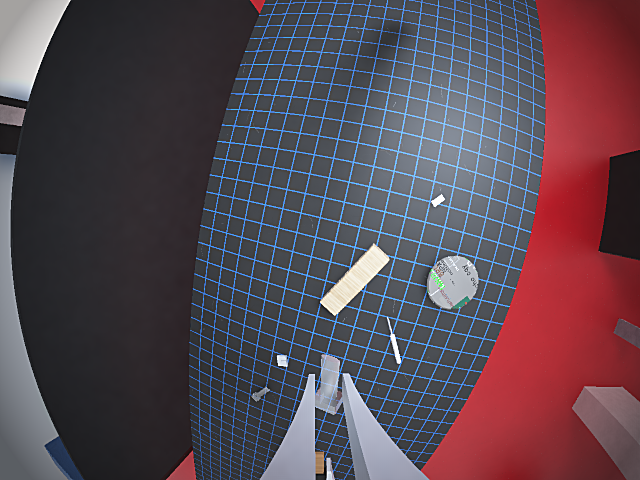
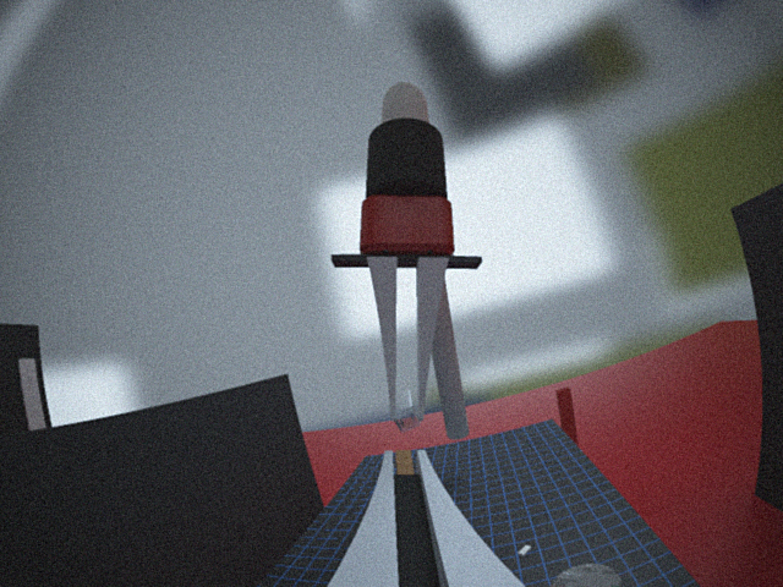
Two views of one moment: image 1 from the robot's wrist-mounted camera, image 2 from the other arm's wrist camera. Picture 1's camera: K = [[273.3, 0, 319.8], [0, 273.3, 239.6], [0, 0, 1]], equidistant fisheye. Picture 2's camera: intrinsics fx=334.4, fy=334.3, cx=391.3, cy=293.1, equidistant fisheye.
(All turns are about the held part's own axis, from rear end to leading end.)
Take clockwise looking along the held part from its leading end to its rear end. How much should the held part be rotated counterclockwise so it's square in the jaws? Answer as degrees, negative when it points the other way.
-28
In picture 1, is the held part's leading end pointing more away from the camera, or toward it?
away
